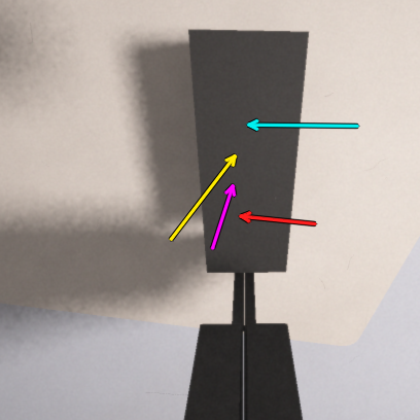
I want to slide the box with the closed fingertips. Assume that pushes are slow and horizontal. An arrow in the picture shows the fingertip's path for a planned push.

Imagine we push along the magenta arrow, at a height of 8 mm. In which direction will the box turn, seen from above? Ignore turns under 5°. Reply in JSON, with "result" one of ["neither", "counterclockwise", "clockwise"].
{"result": "neither"}
